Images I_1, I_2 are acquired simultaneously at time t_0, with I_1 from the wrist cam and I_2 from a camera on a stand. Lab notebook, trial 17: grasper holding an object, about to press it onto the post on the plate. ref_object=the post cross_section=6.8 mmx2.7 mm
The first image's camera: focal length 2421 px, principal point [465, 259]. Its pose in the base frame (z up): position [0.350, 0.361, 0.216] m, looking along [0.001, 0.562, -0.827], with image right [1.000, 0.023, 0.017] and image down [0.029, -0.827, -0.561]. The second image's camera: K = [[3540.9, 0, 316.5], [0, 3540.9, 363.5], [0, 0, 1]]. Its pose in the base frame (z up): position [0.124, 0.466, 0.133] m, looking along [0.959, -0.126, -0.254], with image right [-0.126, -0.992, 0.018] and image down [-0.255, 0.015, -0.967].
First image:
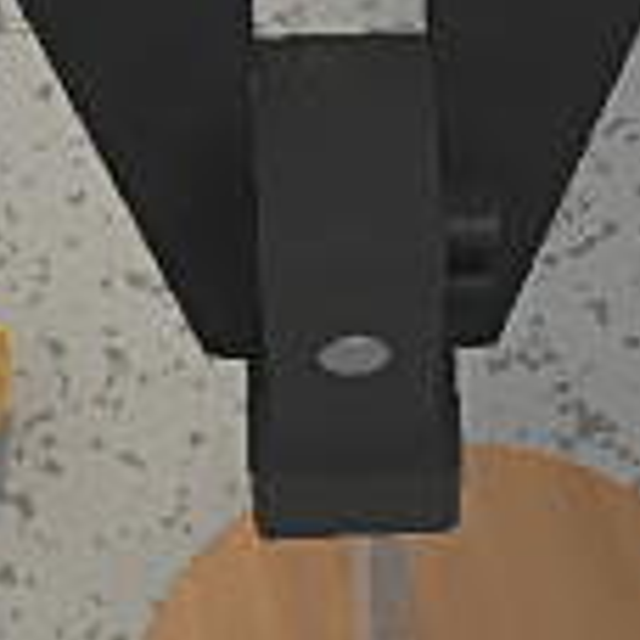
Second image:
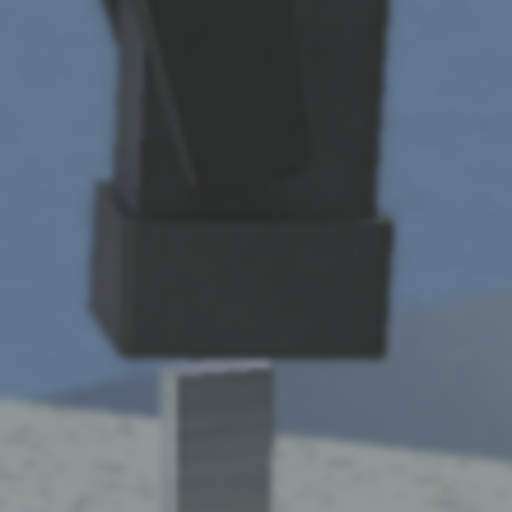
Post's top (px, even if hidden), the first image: [373, 425]
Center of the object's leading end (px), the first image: [352, 419]
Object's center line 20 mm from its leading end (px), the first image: [349, 262]
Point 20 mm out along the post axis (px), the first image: [369, 258]
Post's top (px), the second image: [218, 366]
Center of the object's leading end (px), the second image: [234, 337]
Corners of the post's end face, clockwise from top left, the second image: [161, 365], [257, 356], [274, 366], [177, 375]
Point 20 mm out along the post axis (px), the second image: [221, 60]
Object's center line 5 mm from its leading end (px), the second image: [238, 261]
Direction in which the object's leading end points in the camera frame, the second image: [-0.06, 0.97, 0.23]
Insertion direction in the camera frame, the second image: [-0.02, 0.97, 0.25]
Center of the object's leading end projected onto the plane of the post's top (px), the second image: [234, 371]
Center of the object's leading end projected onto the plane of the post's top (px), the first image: [353, 436]

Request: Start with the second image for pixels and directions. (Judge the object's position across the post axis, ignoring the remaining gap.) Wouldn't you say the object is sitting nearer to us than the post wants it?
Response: Yes

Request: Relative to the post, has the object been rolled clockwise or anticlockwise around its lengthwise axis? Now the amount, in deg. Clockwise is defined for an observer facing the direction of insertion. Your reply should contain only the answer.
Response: 12° clockwise

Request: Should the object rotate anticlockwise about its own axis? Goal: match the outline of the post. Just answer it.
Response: Yes

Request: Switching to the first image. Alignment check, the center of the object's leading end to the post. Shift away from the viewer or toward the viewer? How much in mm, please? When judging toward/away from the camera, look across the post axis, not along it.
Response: 0.8 mm away

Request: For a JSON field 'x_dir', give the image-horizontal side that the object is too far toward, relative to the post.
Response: left

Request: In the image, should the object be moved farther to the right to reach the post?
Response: Yes
